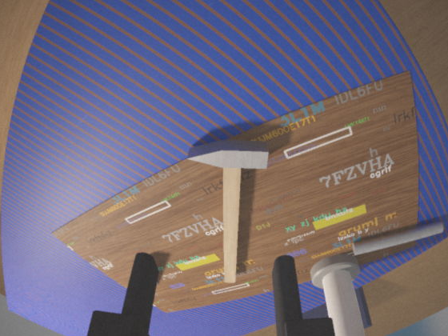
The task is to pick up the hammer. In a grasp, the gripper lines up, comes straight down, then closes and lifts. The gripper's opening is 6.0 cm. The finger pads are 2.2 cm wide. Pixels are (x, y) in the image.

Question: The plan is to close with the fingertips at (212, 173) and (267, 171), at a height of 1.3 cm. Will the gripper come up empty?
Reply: No
